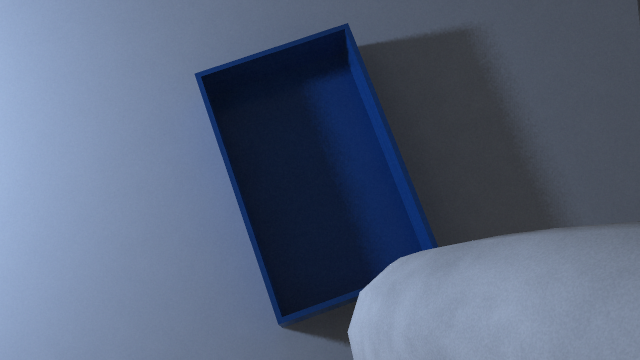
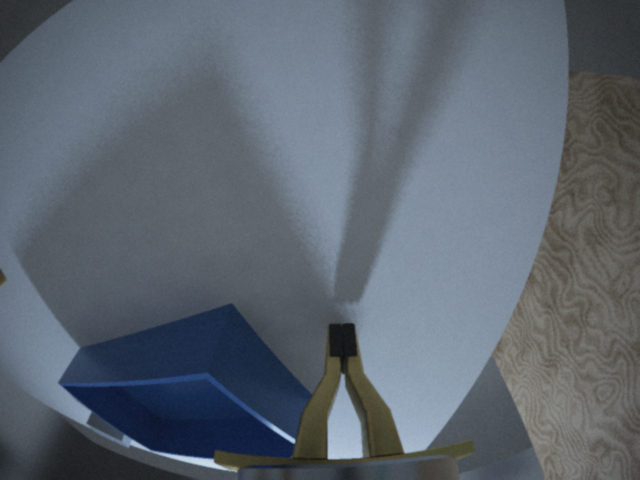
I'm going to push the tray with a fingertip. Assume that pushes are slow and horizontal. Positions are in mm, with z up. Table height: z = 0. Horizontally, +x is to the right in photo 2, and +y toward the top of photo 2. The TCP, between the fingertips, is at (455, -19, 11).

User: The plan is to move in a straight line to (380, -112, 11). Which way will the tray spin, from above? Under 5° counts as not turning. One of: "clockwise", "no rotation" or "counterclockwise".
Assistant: clockwise
